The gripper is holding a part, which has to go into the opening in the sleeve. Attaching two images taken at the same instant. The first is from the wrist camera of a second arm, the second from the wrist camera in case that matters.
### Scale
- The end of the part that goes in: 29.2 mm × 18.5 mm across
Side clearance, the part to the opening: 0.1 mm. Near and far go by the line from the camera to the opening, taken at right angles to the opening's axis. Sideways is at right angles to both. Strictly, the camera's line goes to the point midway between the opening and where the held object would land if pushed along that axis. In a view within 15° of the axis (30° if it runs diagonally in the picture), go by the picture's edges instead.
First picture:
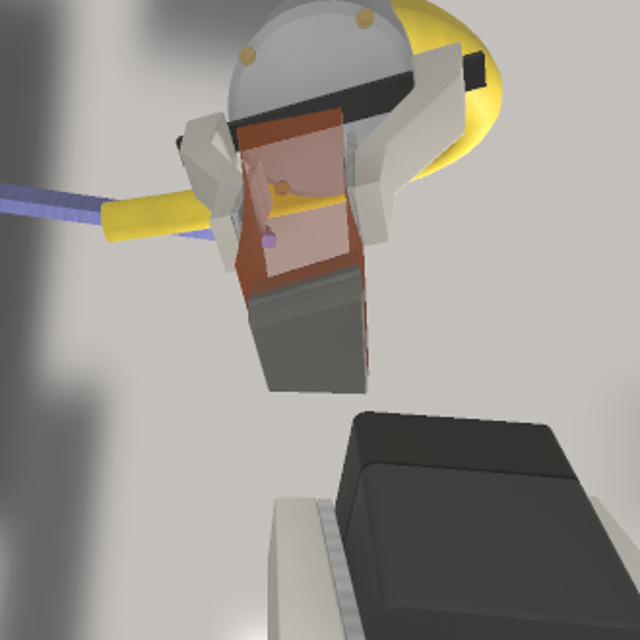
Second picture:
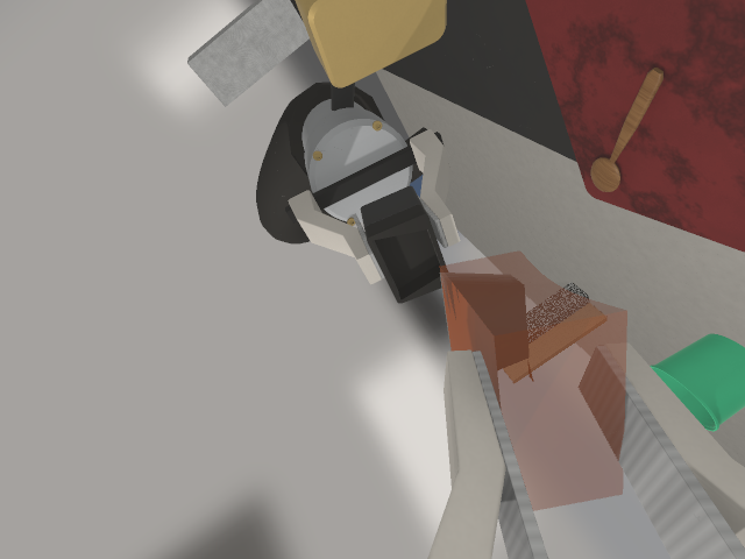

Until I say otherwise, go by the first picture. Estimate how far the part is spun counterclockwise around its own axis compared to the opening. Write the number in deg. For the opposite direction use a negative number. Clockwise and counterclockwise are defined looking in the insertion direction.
-13
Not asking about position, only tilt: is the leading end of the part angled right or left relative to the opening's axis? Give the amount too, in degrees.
2° left
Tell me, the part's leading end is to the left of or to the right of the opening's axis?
left
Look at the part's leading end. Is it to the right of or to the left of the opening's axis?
left
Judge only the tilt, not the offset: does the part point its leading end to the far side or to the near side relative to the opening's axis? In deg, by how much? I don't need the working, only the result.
19° to the far side
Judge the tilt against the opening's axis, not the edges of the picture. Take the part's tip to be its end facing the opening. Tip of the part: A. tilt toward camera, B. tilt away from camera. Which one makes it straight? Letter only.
A
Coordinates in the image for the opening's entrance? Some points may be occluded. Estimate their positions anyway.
(421, 513)
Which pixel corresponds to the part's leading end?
(311, 357)
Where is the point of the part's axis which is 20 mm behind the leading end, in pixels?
(304, 272)
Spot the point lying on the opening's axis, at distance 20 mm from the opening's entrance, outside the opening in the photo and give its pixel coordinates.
(397, 411)
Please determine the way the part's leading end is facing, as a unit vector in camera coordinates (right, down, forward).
[-0.05, 0.81, -0.58]
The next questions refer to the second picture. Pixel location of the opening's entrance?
(411, 262)
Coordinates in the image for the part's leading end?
(478, 313)
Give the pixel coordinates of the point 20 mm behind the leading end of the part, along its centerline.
(506, 349)
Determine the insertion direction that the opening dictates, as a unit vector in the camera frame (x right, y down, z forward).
[-0.12, -0.58, 0.80]
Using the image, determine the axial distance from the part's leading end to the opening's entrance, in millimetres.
33.2
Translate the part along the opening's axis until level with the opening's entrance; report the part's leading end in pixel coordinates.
(445, 249)
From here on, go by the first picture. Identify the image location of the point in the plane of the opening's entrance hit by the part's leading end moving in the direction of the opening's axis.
(323, 506)
